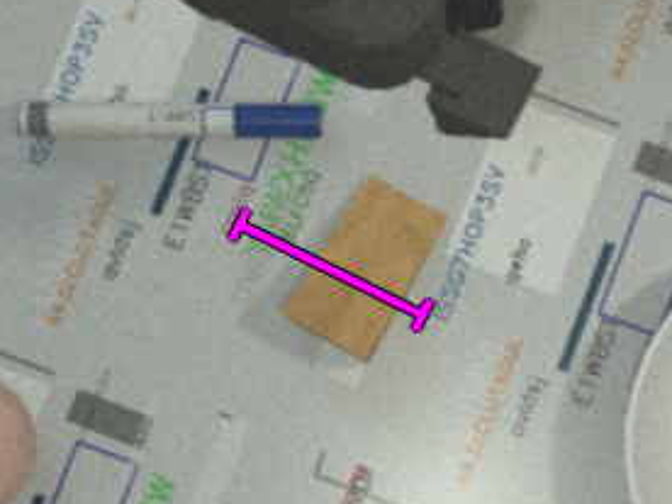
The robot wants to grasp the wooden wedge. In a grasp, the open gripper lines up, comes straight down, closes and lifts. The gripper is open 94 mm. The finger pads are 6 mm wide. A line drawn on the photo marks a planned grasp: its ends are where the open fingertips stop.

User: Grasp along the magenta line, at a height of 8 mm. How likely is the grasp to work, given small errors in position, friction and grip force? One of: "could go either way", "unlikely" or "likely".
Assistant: likely
